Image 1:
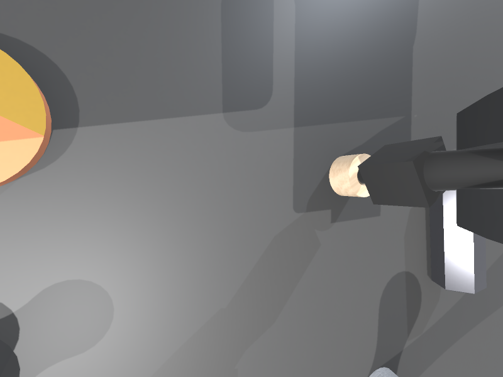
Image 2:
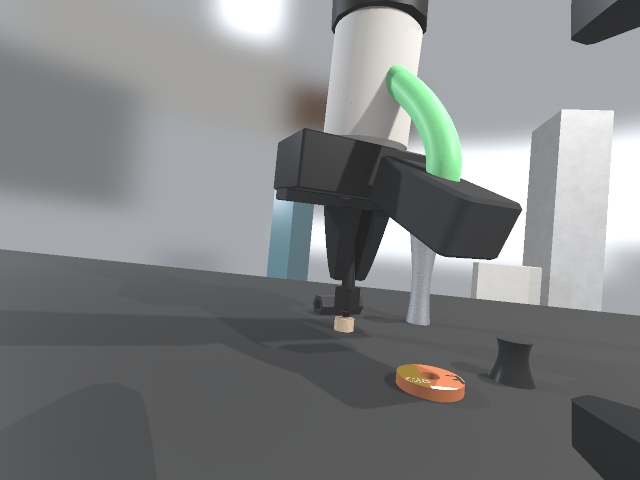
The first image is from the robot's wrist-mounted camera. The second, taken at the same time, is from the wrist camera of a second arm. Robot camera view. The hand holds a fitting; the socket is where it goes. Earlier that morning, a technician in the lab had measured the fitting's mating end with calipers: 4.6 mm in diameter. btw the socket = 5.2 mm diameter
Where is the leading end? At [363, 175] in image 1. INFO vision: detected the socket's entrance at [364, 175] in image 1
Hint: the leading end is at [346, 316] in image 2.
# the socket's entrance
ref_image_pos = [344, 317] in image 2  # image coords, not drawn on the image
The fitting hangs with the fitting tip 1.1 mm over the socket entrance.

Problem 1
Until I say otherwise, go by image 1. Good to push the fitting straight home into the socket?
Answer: No. Move the fitting 1.7 mm away from the camera. Then push it straight in.
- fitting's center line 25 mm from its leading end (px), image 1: [476, 169]
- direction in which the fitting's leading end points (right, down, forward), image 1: [-0.45, 0.00, 0.89]
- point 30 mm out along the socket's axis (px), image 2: [348, 268]
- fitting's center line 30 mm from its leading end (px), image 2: [349, 267]
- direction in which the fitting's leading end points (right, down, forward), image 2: [-0.07, 1.00, -0.02]
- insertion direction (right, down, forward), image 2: [-0.09, 1.00, -0.03]
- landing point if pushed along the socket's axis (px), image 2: [345, 318]
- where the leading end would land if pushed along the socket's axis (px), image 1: [360, 175]
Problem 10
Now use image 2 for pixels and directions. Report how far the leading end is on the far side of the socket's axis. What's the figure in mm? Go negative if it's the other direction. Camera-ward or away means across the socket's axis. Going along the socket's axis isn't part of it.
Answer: -1.5
